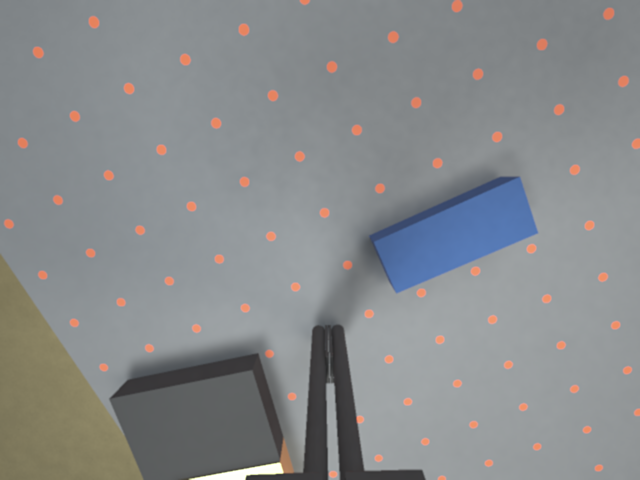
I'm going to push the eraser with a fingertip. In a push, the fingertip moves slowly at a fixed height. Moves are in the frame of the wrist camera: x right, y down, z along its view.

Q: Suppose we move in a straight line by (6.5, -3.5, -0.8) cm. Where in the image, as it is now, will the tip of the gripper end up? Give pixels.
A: (495, 252)

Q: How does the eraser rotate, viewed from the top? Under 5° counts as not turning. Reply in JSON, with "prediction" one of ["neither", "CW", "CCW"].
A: {"prediction": "neither"}

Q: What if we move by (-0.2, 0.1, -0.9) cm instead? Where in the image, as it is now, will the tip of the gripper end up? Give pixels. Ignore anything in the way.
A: (323, 346)

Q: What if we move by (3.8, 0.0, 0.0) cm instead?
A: (420, 336)
